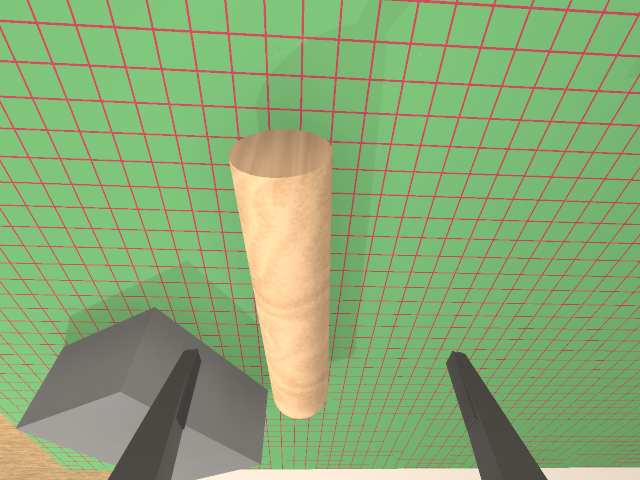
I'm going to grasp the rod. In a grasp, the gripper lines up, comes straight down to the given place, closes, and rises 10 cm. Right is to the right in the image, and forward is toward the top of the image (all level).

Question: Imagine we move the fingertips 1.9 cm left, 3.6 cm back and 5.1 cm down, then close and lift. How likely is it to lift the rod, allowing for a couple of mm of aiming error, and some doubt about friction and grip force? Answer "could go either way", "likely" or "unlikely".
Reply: could go either way
